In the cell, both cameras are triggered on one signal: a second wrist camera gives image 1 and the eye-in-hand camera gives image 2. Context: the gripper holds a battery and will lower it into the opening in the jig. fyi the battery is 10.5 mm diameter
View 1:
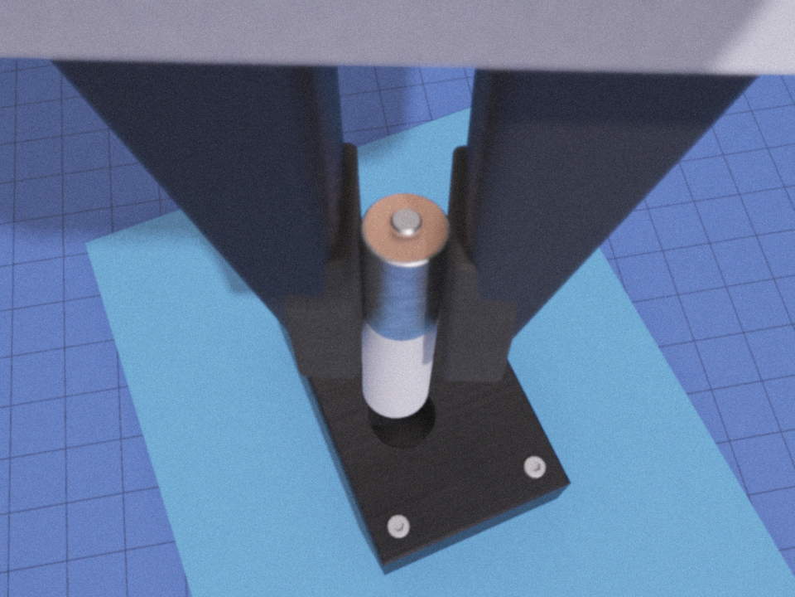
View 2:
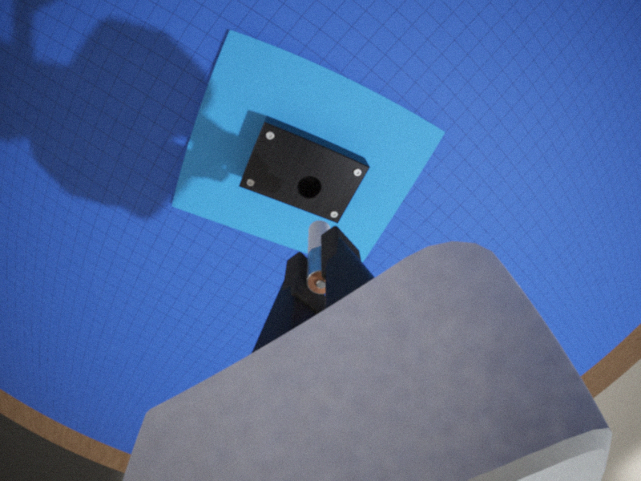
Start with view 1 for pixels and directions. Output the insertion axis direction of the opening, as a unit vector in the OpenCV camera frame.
[0.00, 0.41, 0.91]
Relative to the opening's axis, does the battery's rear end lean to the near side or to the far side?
far side
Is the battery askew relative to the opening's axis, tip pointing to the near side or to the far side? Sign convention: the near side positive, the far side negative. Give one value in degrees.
+7
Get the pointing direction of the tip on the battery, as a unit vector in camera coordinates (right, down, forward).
[-0.03, 0.52, 0.86]
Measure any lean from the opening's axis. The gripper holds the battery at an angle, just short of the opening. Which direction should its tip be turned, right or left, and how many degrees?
Right, 2 degrees
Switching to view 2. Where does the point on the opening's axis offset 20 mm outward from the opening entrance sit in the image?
(311,203)
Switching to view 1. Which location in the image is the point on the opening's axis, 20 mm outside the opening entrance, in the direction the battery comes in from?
(403,382)
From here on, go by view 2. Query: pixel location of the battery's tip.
(319,229)
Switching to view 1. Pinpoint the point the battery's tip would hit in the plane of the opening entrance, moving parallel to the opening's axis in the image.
(395,444)
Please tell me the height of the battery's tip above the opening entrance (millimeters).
36.2
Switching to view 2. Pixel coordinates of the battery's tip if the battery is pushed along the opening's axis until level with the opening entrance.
(315,196)
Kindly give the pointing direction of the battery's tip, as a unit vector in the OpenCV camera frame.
[-0.01, -0.46, 0.89]
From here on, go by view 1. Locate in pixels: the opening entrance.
(402,414)
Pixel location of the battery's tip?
(395,388)
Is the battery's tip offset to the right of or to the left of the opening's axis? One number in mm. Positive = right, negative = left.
-1.3
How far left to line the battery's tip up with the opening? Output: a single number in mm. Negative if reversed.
-1.3
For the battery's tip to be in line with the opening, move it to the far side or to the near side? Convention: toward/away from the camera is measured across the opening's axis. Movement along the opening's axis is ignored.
far side
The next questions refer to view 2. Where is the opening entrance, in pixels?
(309,187)
